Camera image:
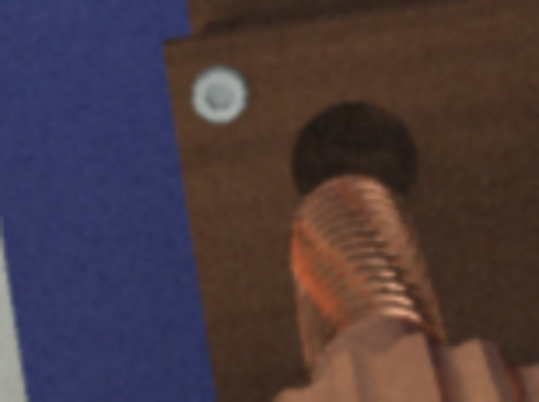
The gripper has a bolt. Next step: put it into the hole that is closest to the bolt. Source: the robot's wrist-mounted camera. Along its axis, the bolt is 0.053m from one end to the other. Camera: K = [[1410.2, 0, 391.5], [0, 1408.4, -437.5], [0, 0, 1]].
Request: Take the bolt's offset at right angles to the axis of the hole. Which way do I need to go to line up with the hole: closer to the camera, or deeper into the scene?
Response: Closer to the camera.
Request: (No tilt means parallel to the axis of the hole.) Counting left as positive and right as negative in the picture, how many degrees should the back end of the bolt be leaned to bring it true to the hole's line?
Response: 8°
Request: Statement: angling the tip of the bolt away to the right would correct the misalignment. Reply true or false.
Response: true
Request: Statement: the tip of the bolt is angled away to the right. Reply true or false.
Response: false
